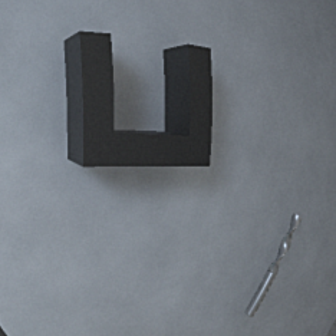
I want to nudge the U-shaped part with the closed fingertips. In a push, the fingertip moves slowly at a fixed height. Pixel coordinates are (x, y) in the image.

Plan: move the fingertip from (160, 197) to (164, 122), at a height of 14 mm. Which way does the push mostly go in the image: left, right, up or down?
up

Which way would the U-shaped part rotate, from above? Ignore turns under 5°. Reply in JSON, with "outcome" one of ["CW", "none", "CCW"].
{"outcome": "CCW"}
